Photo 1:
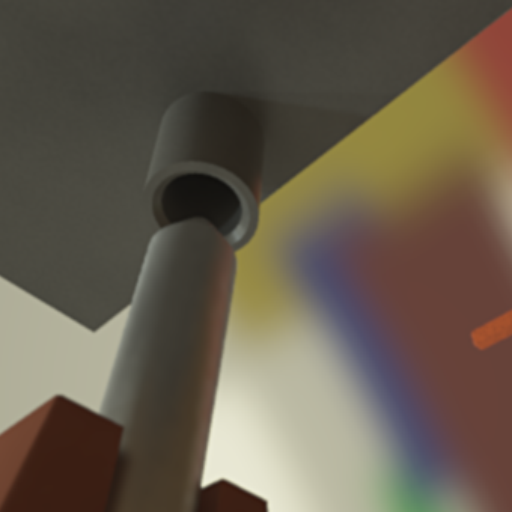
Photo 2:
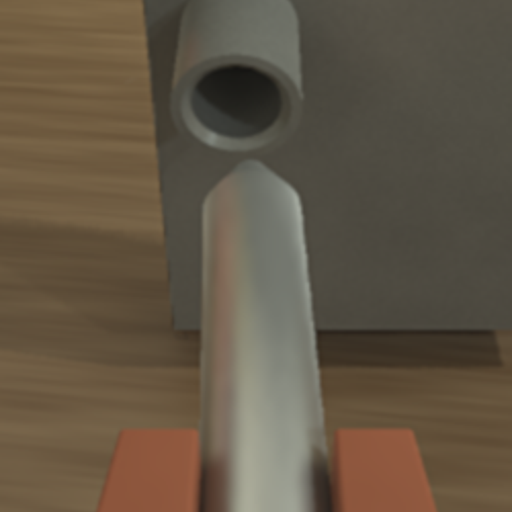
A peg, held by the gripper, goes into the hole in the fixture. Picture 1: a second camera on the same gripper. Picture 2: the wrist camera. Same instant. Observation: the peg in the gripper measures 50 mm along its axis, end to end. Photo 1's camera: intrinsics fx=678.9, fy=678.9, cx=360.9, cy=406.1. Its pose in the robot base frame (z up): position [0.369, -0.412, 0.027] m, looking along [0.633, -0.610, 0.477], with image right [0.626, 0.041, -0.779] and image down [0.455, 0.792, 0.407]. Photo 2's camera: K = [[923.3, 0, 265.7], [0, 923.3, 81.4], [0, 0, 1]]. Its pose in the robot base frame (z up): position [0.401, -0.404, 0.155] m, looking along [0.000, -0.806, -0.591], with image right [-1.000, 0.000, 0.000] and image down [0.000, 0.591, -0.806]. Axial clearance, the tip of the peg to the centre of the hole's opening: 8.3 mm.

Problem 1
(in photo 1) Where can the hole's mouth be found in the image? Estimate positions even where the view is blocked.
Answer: [201, 212]

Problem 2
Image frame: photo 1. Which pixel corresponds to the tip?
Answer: [200, 228]

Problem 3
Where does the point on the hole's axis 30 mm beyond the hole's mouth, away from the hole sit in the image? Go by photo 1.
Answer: [175, 365]

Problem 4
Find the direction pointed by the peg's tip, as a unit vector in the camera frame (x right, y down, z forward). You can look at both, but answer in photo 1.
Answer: [-0.01, -0.77, 0.64]

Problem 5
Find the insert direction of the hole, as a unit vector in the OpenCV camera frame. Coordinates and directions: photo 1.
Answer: [-0.04, -0.79, 0.61]

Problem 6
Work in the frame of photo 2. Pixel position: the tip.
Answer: [250, 170]

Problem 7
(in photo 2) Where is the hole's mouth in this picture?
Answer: [236, 108]

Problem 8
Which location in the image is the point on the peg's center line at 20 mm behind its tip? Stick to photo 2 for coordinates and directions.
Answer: [256, 297]

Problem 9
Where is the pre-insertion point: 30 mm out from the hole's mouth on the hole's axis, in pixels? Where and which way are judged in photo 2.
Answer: [228, 288]

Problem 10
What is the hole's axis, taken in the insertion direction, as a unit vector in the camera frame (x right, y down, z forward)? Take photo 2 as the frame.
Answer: [0.00, -0.59, 0.81]

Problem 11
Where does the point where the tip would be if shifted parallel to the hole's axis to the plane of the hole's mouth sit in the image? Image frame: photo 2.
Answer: [251, 128]

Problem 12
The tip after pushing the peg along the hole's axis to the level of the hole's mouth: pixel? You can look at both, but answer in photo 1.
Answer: [206, 192]

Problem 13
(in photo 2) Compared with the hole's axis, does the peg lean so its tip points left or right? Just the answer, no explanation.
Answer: left

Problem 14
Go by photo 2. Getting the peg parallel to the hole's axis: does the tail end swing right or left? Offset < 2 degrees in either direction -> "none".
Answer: left

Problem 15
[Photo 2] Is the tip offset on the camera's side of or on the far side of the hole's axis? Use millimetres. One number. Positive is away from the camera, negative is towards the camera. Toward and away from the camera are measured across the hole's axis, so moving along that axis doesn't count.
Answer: 3.2
